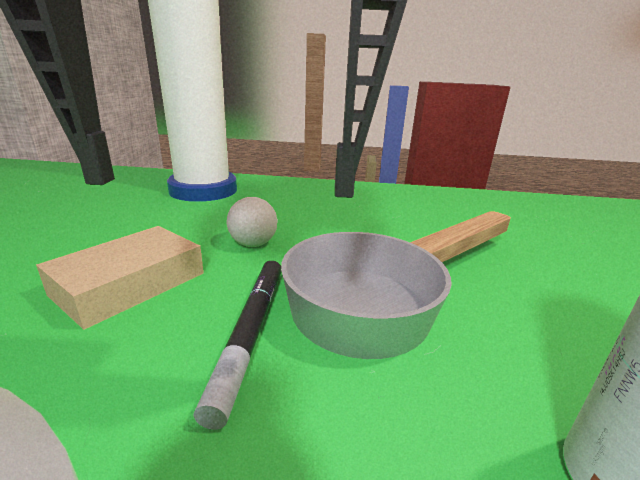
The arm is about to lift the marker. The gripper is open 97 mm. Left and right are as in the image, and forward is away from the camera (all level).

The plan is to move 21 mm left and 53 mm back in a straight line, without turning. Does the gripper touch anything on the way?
No
